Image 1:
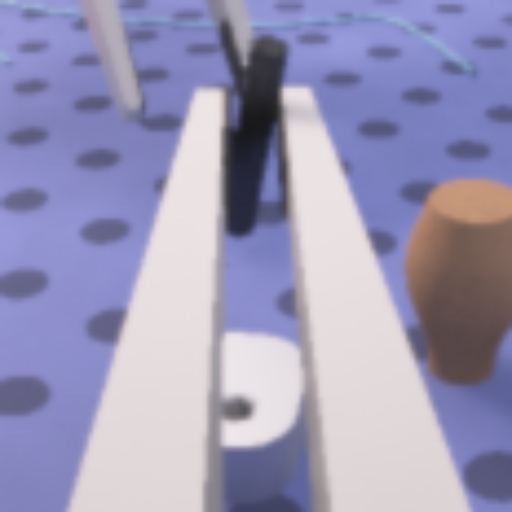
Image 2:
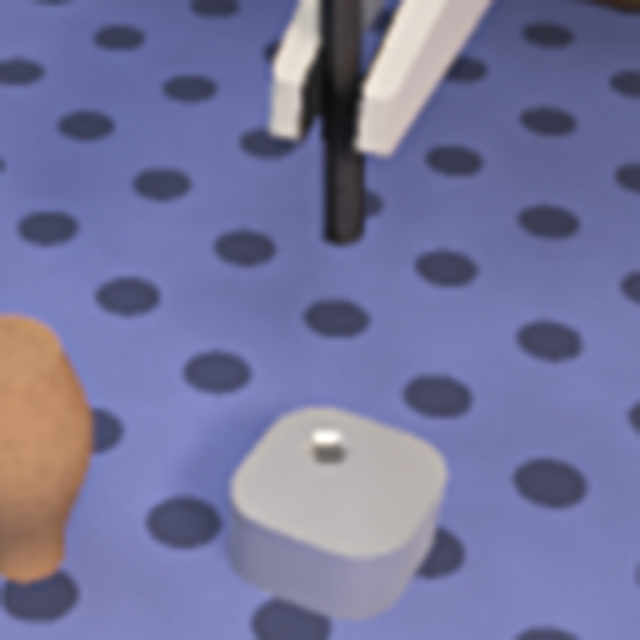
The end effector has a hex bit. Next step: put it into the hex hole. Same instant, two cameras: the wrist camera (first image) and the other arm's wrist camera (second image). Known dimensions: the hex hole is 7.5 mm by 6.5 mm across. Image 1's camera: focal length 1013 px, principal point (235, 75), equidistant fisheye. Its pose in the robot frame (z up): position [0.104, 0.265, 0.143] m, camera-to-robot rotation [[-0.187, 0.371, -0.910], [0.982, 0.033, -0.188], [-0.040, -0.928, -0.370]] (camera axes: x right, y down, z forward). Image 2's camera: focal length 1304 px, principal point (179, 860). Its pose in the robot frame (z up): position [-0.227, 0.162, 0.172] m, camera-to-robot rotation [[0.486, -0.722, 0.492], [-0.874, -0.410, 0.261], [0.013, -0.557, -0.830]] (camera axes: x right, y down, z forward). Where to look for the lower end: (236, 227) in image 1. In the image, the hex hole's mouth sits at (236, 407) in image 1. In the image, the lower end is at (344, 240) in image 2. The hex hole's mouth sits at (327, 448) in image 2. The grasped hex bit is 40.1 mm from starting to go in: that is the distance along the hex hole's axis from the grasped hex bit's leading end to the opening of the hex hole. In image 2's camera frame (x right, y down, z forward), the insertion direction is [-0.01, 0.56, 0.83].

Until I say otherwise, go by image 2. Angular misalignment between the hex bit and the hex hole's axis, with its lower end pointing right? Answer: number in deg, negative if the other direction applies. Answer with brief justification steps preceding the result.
Lower end at (344, 240)
30 mm back along its center line: (340, 19)
If it were straight, that would be at (369, 35)
The difference has a component of 30.6 px left
At about 7.09 px/mm, that's 30.6 / 7.09 = 4.3 mm
Its top leans asin(4.3 / 30) = 8° that way, so its lower end points right
So: 8
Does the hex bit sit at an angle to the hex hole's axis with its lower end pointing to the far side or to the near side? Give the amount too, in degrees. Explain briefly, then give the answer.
If it were straight, the hex bit would be seen about 59° from end-on
It's seen about 71° from end-on
Its top leans 71 - 59 = 12° to the far side, so its lower end points to the near side
So: 12° to the near side
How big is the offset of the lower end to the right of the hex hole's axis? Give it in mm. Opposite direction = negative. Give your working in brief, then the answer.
Lower end at (344, 240), hex hole at (327, 448)
Gap along the axis ≈ 40.1 mm
Pushed straight in, it lands at (318, 448)
Its miss has a component of 9.2 px left
Scale that way ≈ 5.44 px/mm
Offset = 9.2 / 5.44 = 1.7 mm
So: -1.7
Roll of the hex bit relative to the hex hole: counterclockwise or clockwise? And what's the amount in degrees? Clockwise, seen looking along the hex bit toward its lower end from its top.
Can't tell exactly from this view: somewhere between 5° counterclockwise and 51° counterclockwise. A closer look or another angle would help.
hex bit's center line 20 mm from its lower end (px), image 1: (253, 133)
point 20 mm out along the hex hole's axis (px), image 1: (231, 324)
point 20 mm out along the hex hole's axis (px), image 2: (340, 352)
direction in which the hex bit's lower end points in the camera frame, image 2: [0.10, 0.72, 0.69]
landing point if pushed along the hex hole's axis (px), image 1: (244, 405)
